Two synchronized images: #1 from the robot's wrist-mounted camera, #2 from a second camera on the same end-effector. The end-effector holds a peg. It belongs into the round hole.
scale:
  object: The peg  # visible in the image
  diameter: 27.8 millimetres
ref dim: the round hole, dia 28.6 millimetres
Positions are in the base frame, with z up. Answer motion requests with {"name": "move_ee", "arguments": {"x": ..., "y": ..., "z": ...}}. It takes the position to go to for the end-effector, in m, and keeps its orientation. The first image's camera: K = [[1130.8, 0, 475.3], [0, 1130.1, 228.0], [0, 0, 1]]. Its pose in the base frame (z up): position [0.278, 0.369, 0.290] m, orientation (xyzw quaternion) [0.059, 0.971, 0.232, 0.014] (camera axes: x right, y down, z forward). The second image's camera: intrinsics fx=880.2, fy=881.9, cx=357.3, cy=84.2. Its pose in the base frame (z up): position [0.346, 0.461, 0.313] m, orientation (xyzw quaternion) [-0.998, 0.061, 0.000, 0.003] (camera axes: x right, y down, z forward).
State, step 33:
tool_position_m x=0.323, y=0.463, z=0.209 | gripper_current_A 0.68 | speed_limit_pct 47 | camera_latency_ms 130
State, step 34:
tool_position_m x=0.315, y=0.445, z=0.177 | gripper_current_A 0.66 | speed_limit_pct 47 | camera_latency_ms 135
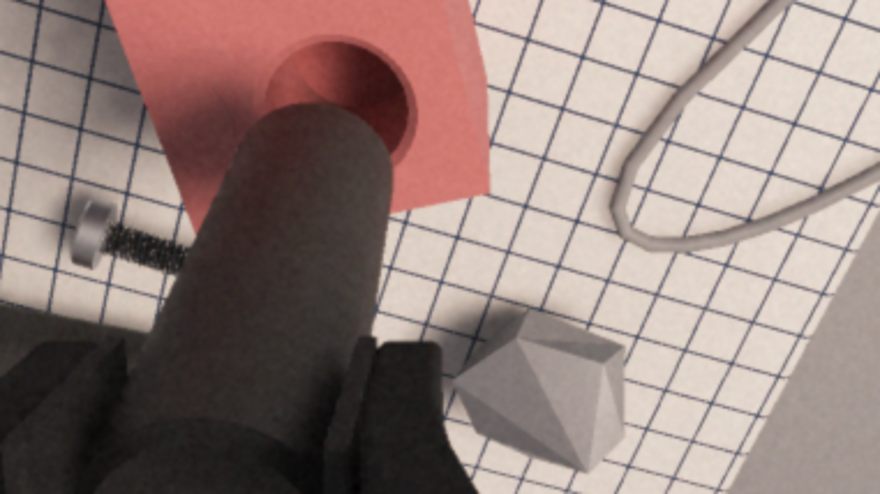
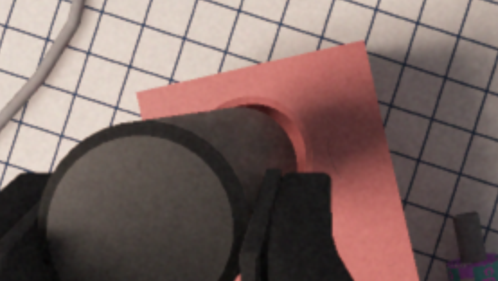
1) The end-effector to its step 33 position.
{"name": "move_ee", "arguments": {"x": 0.323, "y": 0.463, "z": 0.209}}
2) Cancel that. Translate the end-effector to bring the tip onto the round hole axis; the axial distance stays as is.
{"name": "move_ee", "arguments": {"x": 0.315, "y": 0.445, "z": 0.177}}
